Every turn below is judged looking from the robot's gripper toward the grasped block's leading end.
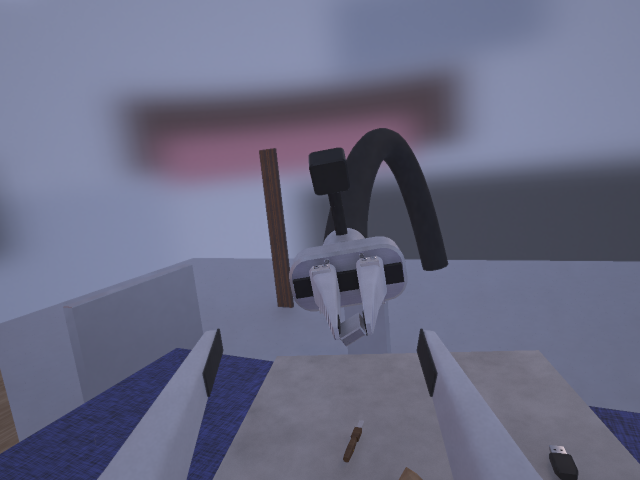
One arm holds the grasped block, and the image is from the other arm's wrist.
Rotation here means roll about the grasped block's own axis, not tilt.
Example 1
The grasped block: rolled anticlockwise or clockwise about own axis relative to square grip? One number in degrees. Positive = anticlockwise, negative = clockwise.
-25
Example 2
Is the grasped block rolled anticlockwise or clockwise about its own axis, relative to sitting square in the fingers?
Clockwise
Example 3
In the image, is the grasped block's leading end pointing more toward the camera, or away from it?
Toward
